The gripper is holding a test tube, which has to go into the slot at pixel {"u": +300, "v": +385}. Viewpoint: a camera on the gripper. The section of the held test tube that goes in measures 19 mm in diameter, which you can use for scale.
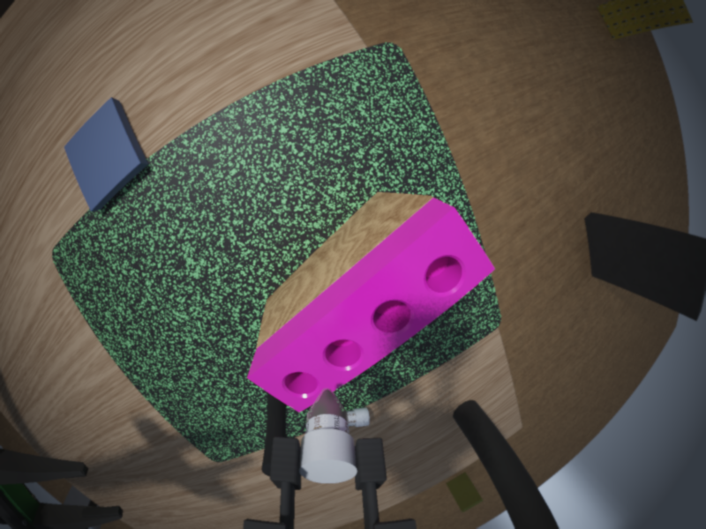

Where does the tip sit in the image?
[327, 390]
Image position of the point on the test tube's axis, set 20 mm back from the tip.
[327, 421]
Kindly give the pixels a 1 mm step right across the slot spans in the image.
1.7
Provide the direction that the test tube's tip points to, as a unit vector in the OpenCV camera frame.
[-0.07, -0.37, 0.93]
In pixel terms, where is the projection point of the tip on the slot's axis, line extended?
[298, 406]
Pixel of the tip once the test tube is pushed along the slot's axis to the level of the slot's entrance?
[327, 369]
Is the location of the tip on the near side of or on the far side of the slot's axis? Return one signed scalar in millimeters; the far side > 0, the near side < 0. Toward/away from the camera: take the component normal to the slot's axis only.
-14.8
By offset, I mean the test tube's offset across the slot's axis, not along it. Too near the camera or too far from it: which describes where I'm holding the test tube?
Too near the camera.
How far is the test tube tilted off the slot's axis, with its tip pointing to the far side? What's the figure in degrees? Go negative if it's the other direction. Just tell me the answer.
0
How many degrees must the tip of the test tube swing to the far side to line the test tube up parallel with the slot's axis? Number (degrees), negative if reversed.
0
